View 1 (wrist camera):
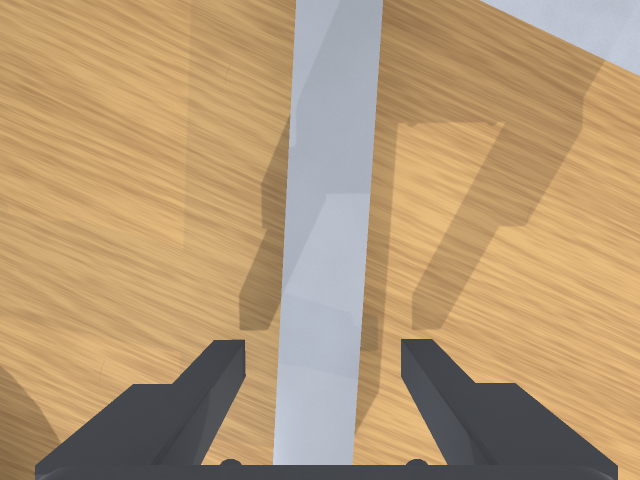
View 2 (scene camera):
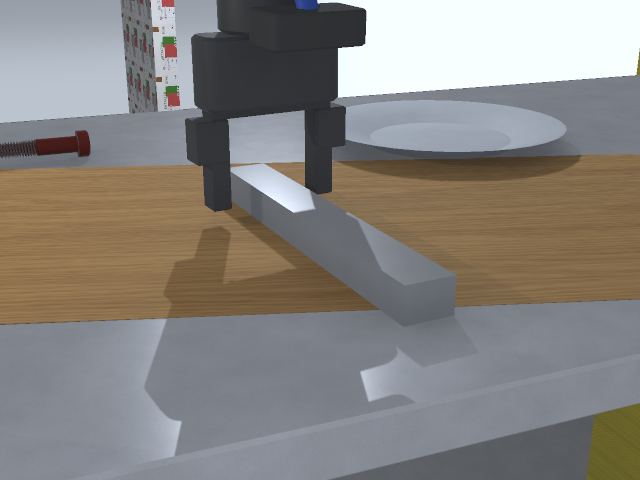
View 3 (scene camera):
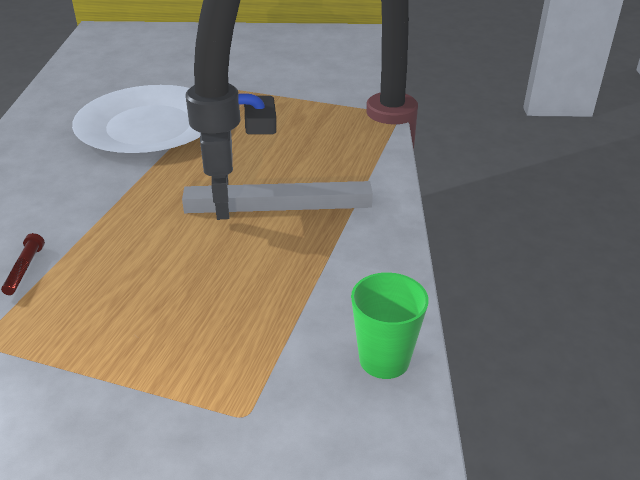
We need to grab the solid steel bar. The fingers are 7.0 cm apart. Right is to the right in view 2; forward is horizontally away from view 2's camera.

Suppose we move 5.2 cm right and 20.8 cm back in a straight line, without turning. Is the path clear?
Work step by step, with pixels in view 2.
Path of the gripper's tip: (269, 199) to (348, 317)
Height above the table: 1.1 cm to 1.1 cm
After 7.5 cm, a finger hits the solid steel bar at (329, 201).
Answer: No
